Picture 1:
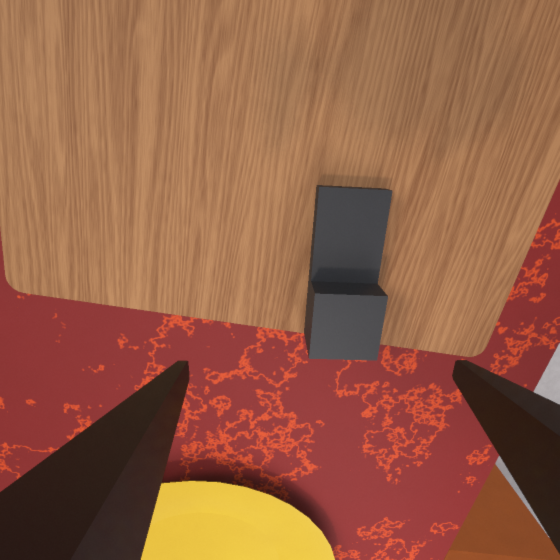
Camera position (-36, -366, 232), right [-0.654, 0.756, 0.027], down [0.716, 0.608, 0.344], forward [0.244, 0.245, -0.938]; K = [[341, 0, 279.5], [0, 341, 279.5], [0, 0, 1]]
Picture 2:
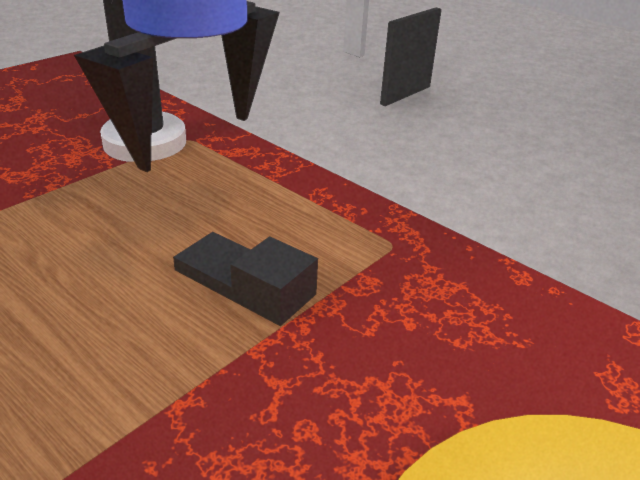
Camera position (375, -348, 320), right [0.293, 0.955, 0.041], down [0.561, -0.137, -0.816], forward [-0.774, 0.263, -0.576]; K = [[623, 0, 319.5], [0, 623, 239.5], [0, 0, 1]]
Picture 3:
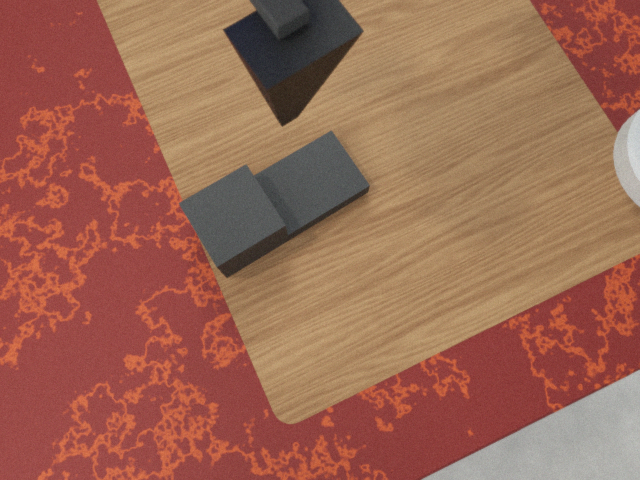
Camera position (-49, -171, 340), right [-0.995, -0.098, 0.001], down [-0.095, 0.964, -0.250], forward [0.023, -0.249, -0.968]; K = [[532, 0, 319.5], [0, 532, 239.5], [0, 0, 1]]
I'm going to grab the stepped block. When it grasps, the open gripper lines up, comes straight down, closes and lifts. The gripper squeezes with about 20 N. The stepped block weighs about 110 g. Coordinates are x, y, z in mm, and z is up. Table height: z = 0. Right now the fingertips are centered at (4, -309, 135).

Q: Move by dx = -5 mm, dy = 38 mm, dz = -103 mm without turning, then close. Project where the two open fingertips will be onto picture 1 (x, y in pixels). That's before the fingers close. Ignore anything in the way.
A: (278, 301) and (416, 301)

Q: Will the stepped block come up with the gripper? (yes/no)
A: yes
